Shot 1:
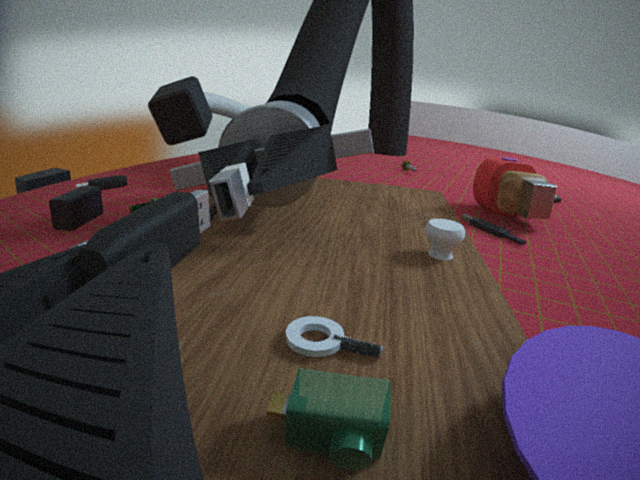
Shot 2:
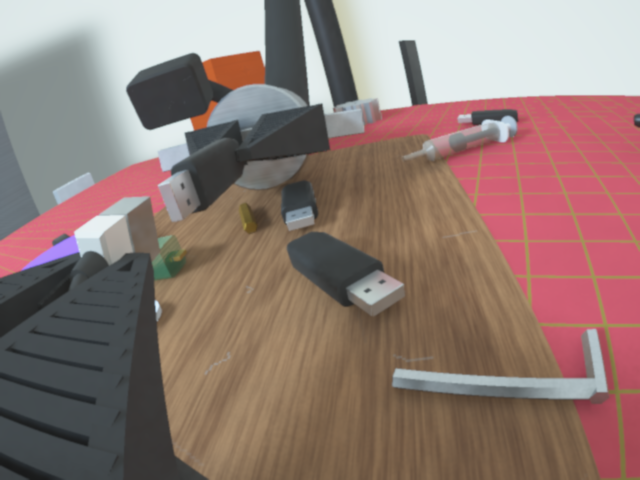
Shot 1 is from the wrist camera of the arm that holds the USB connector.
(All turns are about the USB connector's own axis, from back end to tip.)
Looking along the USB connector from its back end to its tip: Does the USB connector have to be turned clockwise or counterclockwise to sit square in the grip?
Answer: counterclockwise
